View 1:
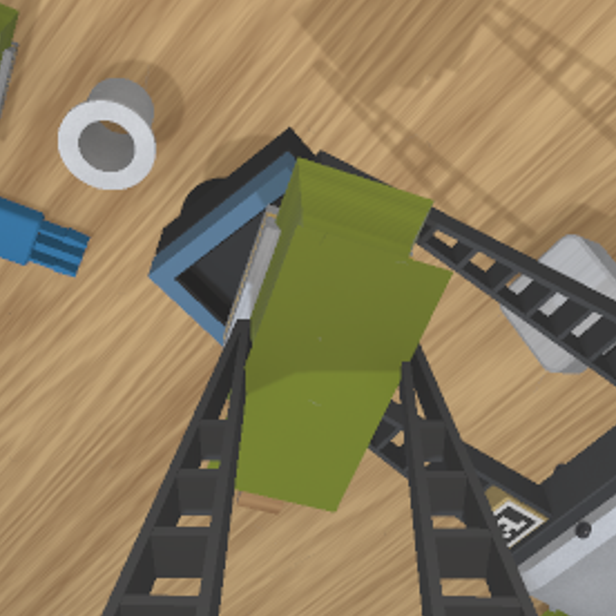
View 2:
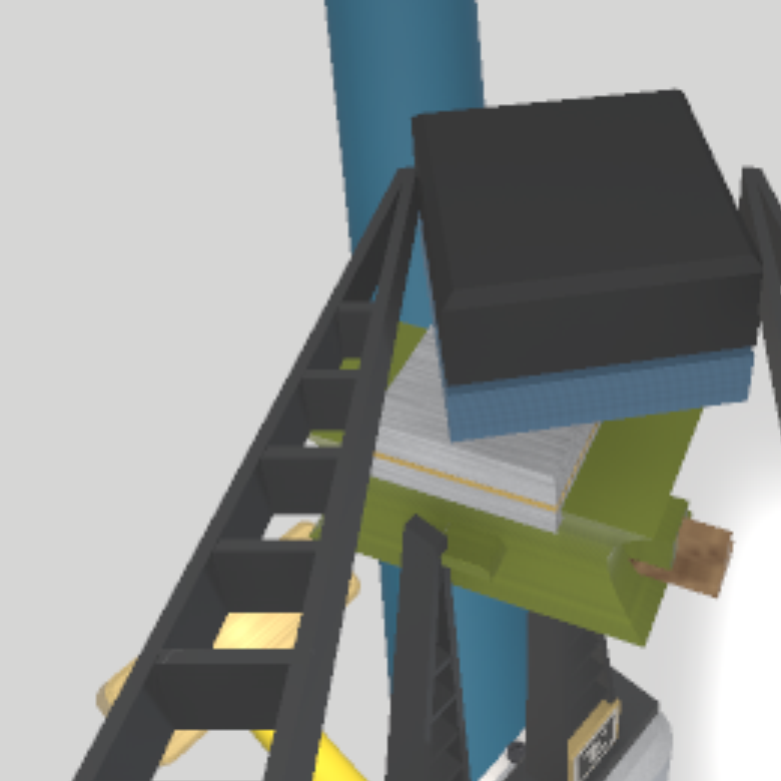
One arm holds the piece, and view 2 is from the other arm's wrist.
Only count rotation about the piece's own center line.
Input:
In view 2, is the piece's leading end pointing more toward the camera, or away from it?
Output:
Toward
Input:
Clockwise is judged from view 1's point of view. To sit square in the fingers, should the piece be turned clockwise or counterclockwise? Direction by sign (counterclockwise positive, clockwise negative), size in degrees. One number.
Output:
19
